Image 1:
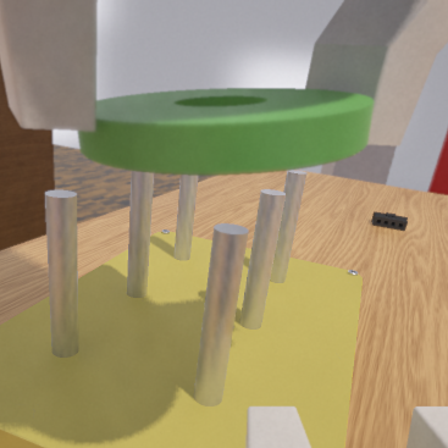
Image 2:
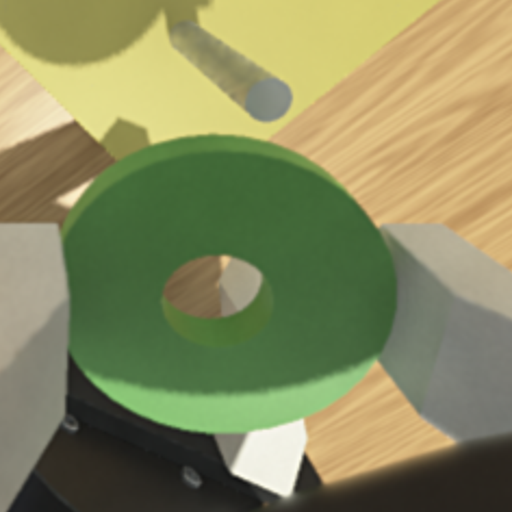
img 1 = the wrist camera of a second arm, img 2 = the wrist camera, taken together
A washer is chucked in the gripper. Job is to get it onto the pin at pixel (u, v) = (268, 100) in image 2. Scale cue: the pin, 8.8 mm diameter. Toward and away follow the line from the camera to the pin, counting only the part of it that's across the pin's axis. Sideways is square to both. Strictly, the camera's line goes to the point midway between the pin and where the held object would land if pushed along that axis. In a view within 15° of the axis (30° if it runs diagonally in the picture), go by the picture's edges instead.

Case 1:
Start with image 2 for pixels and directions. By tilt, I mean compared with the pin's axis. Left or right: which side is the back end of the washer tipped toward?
Left
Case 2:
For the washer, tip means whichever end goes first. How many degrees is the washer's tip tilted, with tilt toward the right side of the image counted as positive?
6.2°
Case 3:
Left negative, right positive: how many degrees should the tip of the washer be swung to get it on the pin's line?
-6.2°
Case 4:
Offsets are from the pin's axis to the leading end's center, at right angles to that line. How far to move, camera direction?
4.4 mm toward the camera.
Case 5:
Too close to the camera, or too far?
Too far.
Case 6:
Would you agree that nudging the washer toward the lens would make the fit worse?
No
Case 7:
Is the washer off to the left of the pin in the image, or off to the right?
It's off to the left.
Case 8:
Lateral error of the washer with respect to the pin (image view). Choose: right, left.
Left
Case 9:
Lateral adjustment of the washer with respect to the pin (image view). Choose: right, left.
Right
